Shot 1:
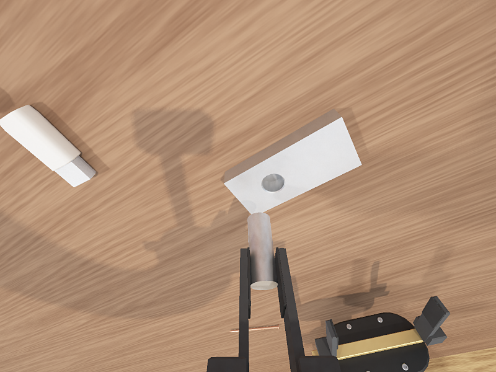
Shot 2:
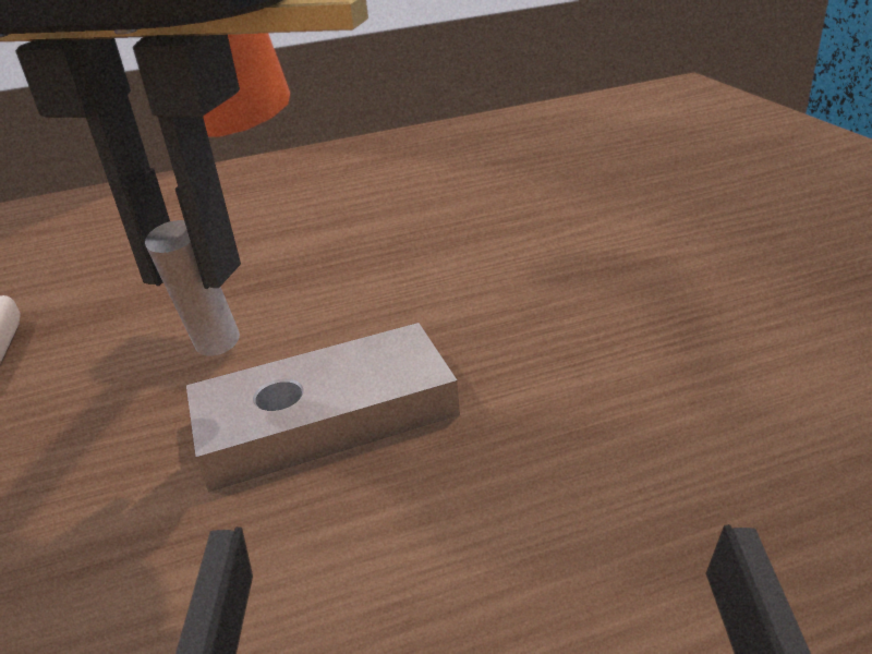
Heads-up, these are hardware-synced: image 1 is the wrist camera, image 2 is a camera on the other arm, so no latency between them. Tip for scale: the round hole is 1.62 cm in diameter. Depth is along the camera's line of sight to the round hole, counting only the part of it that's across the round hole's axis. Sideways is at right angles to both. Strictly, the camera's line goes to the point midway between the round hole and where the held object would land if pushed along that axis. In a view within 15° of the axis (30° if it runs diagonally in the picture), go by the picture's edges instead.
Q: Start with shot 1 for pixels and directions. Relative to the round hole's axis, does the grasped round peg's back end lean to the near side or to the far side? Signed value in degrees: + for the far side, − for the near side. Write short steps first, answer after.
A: If it were straight, the grasped round peg would be seen about 45° from end-on
It's seen about 56° from end-on
Its back end leans 56 - 45 = 11° to the far side, so its leading end points to the near side
=> 11
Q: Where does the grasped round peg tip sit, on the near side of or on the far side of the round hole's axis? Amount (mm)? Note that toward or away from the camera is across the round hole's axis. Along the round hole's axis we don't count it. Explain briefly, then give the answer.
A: Shot 1: leading end at x=258, y=218, round hole at x=273, y=183
Shot 2: leading end at x=217, y=339, round hole at x=278, y=394
Let g be the gap along the axis, d the offset away from shot 1's camera, and s the offset to the right in shot 1
s ≈ -13.1 mm
In shot 1 it looks 21.1 mm out along the axis: 0.6 g + 0.8 d + 0.05 s = 21.1
In shot 2 it looks 22.4 mm out along the axis: 0.8 g - 0.54 d - 0.24 s = 22.4
Solving: g = 28.2 mm, d = 6.1 mm
=> 6.1 mm to the far side
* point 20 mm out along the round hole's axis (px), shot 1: x=276, y=201
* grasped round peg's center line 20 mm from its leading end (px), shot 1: x=261, y=246
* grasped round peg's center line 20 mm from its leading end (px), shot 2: x=196, y=293
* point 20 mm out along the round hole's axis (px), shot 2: x=266, y=347
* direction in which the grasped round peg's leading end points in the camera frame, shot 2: [0.10, 0.70, 0.70]
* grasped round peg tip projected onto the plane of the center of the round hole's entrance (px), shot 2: x=236, y=406
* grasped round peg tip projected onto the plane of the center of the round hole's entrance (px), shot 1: x=256, y=192
